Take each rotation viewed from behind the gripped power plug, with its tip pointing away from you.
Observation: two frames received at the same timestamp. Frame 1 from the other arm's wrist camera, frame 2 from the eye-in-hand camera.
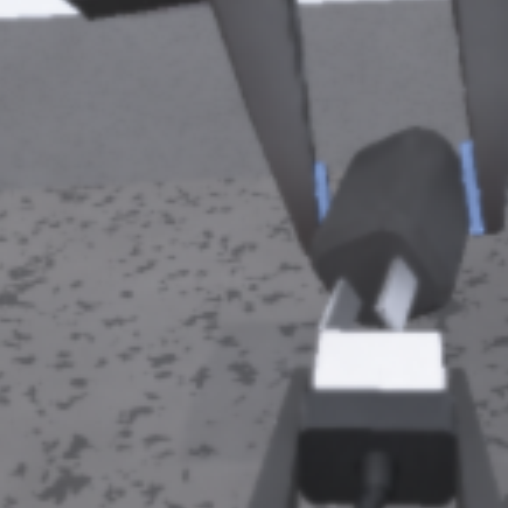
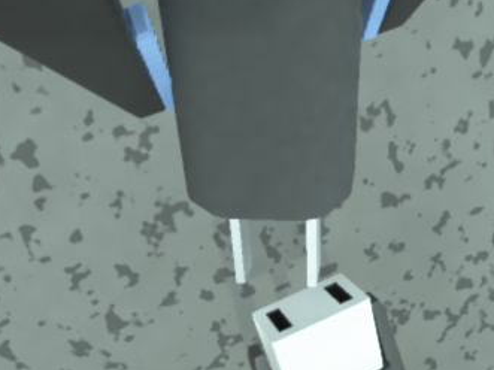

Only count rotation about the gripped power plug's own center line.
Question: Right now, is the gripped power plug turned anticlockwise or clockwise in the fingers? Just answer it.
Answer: Clockwise

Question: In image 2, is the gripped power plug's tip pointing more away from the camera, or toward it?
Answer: Away
